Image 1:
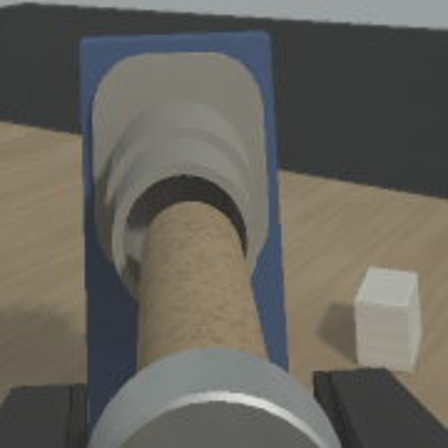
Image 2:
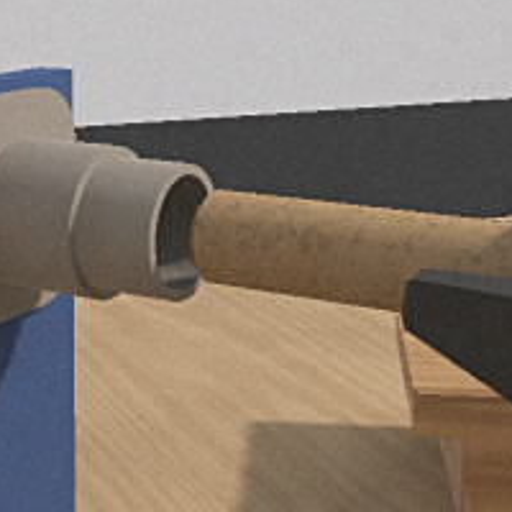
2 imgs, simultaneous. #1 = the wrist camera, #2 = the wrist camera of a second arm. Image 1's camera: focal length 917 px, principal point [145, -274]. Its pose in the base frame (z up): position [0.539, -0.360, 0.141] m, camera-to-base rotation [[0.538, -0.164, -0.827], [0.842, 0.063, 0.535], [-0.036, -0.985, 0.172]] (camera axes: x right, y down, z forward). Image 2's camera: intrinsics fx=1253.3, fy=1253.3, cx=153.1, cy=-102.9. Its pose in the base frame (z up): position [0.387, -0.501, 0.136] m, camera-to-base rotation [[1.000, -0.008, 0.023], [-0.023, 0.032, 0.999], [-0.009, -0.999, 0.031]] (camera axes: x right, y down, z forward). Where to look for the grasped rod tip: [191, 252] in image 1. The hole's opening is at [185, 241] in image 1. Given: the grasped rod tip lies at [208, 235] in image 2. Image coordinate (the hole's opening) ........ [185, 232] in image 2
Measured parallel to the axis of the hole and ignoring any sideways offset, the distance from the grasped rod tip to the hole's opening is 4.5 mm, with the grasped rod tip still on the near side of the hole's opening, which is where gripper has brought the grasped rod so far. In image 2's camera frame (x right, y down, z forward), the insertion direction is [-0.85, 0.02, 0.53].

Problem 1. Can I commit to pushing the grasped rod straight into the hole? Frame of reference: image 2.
Yes. It's lined up and straight, so push it straight in.
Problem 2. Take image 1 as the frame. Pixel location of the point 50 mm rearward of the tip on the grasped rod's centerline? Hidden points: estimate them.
[208, 424]
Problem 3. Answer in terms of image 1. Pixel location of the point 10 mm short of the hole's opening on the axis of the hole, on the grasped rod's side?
[186, 264]
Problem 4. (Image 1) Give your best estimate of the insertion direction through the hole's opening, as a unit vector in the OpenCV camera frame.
[0.01, 0.17, 0.99]
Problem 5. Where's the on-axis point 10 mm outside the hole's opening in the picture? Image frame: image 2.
[231, 238]
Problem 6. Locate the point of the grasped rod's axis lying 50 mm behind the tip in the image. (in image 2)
[471, 270]
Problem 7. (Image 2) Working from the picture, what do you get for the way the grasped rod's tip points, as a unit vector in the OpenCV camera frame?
[-0.85, 0.02, 0.53]
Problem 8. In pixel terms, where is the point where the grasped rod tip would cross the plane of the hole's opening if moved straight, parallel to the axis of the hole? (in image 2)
[187, 232]
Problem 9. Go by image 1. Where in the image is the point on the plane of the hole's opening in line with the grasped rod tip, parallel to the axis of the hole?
[190, 241]
